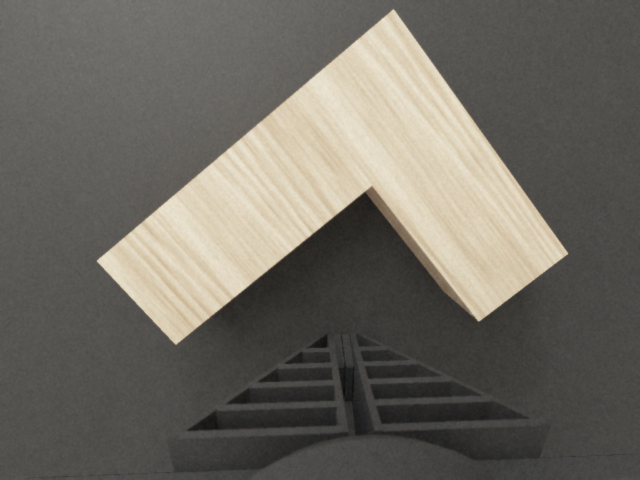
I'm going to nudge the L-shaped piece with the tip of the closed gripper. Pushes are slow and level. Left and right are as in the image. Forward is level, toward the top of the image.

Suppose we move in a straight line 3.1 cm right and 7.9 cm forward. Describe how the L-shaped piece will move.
It slides, and turns counterclockwise by about 50° (seen from above).

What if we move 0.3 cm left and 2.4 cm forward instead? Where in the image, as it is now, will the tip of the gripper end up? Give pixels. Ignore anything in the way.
[332, 275]

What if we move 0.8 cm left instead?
[314, 351]
